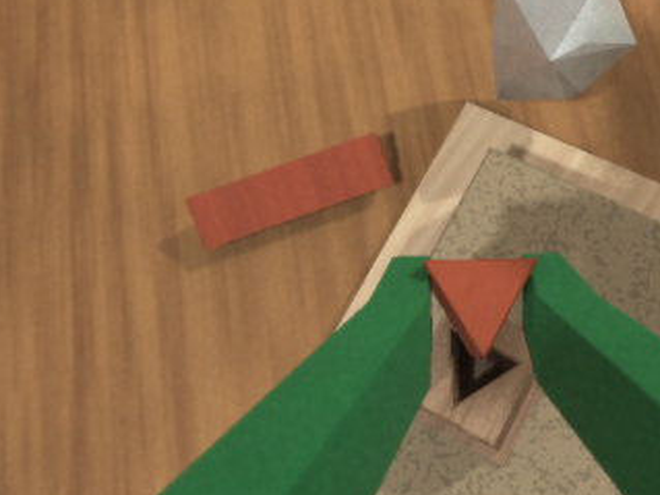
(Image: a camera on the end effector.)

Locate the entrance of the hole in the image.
(473, 365)
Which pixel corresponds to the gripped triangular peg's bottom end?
(468, 308)
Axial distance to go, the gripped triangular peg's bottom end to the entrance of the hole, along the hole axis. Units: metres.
Hard to tell from nearly end-on: roughly 0.0000 to 0.0080 m. A side view would help.
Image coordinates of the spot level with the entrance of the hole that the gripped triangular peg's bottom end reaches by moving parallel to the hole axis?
(471, 315)
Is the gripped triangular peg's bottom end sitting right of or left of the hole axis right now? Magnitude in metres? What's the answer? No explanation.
Left, 0.0004 m
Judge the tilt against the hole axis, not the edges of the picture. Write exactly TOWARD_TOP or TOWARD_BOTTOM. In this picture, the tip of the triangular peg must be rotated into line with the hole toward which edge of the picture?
TOWARD_BOTTOM
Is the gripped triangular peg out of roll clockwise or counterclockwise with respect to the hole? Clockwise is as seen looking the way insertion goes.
Counterclockwise
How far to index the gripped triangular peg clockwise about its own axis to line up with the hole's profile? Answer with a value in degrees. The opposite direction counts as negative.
29
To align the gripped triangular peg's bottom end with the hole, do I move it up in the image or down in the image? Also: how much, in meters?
Down, 0.0096 m
